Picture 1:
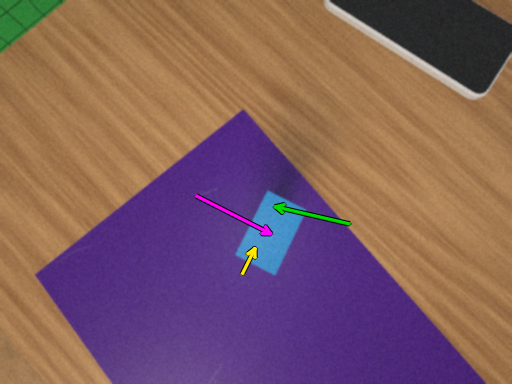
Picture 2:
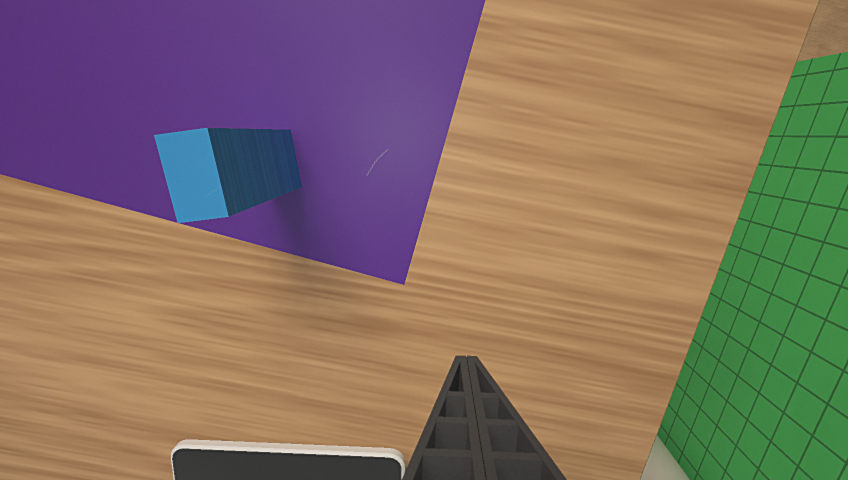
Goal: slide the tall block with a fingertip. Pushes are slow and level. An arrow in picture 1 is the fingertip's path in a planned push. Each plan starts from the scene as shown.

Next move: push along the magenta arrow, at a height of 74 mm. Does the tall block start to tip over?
Yes.

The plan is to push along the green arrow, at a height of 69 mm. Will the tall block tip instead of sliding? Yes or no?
Yes
